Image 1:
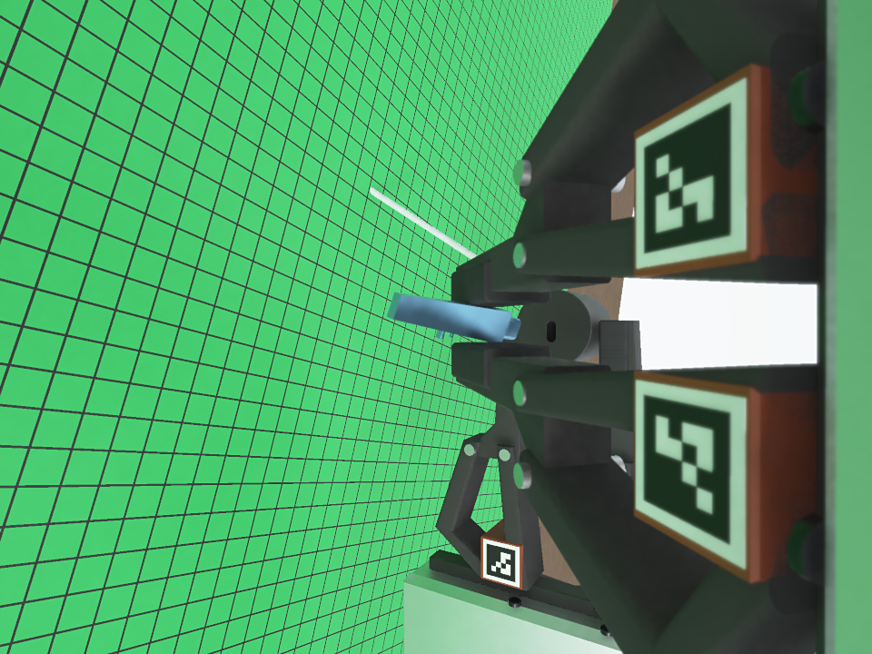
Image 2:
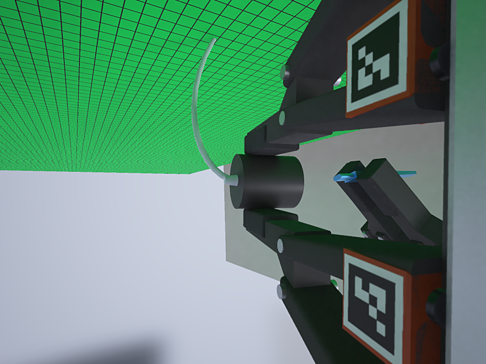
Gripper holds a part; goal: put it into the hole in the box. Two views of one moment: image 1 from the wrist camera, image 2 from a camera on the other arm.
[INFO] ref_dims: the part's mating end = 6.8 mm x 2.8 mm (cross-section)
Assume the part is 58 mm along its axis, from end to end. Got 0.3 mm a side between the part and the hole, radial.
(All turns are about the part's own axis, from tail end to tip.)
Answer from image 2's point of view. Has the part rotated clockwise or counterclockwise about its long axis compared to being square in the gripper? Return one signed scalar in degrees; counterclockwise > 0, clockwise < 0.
+19

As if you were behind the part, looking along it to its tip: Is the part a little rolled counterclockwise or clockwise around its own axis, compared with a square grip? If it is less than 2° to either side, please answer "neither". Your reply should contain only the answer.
Clockwise

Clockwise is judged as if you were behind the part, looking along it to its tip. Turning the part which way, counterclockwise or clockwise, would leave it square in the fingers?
Counterclockwise

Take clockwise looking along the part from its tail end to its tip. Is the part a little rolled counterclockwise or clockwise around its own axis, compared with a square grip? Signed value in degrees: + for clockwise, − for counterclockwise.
+19
